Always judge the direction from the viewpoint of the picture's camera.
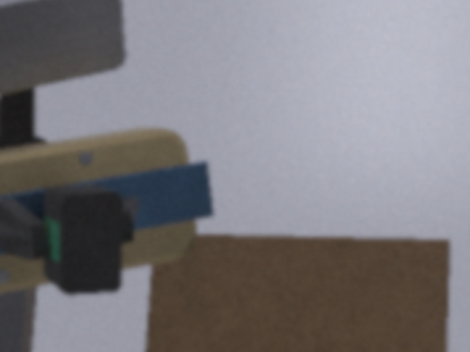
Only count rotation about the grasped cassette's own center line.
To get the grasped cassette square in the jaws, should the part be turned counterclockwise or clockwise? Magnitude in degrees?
counterclockwise, 7°

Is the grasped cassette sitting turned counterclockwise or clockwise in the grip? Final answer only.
clockwise

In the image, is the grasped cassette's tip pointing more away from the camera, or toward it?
toward
